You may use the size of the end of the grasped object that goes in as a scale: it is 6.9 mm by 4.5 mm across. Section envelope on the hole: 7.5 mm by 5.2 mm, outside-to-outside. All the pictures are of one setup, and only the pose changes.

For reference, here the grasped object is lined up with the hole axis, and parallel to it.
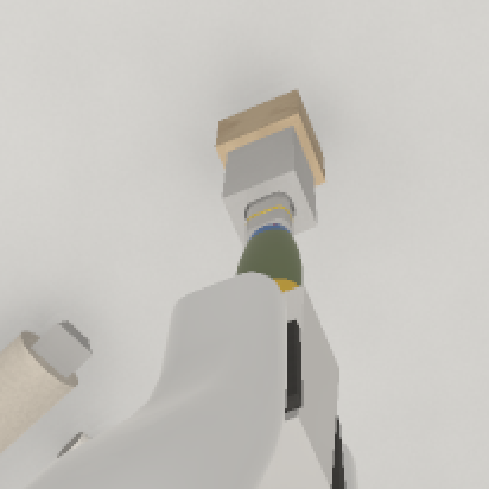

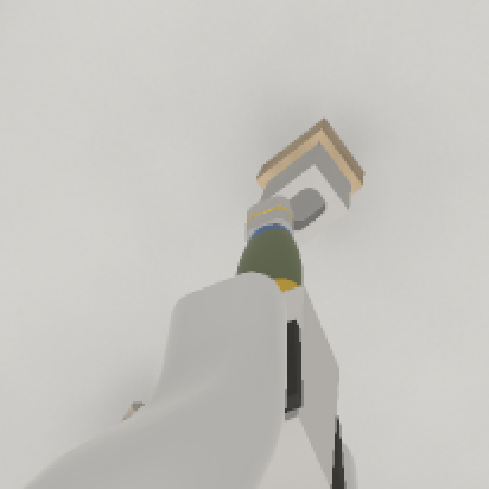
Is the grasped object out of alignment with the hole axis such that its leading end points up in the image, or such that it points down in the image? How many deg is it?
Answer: Up, 8°
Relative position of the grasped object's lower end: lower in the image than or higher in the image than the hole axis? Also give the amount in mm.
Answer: Higher, 2.6 mm
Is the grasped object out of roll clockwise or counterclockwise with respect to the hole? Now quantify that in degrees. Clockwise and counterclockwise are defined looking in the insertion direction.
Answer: Clockwise, 16°
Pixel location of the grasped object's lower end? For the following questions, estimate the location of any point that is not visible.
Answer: (269, 212)
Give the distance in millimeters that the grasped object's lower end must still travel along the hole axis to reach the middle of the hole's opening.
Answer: Can't tell exactly from nearly end-on: roughly 11 to 34 mm. A side view would help.

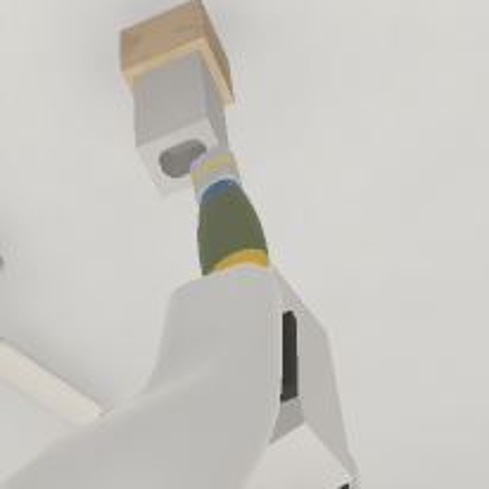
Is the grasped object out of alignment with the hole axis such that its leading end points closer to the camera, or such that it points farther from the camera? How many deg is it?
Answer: Farther, 5°
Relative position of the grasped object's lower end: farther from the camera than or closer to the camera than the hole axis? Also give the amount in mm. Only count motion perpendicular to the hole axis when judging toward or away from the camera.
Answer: Closer, 1.4 mm
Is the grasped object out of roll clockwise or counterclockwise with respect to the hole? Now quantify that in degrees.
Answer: Counterclockwise, 12°
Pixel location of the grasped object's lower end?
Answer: (212, 163)
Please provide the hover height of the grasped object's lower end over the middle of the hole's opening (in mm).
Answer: 4.7 mm
